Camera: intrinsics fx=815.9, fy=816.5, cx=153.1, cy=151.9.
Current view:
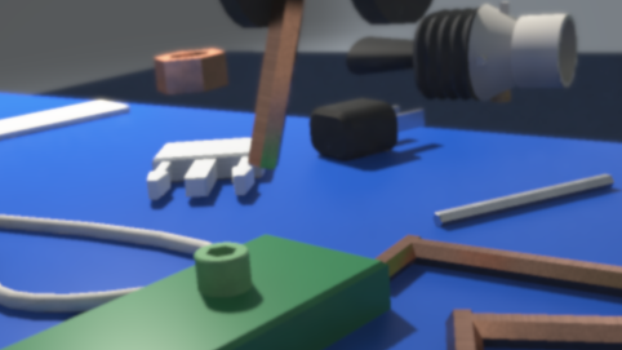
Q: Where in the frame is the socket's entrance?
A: (221, 251)

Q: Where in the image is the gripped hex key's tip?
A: (262, 165)

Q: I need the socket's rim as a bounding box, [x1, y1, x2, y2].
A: [206, 245, 236, 256]

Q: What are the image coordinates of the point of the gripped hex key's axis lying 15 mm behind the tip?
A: (275, 86)

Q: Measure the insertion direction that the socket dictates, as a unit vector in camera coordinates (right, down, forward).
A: [0.12, 0.97, 0.22]

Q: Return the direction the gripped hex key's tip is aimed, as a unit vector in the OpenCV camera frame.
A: [-0.13, 0.97, 0.22]

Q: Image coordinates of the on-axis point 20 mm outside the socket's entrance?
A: (211, 154)

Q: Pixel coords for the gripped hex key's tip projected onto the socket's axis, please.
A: (211, 162)

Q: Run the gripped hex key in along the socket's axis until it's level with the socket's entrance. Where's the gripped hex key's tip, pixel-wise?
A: (271, 258)

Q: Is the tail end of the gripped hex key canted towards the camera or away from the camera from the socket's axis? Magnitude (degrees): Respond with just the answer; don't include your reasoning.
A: 1° away

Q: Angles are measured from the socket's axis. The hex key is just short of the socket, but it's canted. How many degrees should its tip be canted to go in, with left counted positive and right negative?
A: -14°

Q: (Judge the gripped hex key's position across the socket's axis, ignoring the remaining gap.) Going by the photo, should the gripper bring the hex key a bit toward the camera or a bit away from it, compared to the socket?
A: A bit away from the camera, 6.5 mm.

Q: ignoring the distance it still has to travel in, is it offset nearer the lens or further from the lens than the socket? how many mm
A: nearer the lens, 6.5 mm

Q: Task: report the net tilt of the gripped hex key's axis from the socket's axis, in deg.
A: 14
